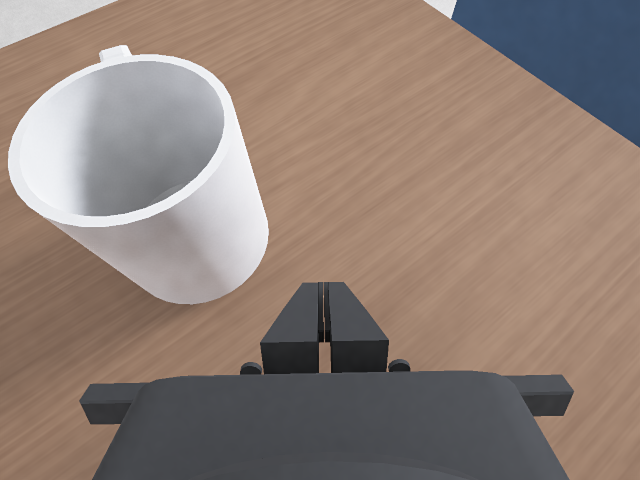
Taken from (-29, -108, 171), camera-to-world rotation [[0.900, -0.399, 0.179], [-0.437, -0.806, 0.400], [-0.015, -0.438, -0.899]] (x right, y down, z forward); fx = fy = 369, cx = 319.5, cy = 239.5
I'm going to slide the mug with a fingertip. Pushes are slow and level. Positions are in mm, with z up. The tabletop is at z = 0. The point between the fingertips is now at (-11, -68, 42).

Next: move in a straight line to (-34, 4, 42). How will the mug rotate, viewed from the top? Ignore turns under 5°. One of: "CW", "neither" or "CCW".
CCW

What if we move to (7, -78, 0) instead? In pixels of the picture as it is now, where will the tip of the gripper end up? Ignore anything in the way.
(366, 317)

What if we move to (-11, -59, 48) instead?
(311, 259)

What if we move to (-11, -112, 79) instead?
(406, 397)
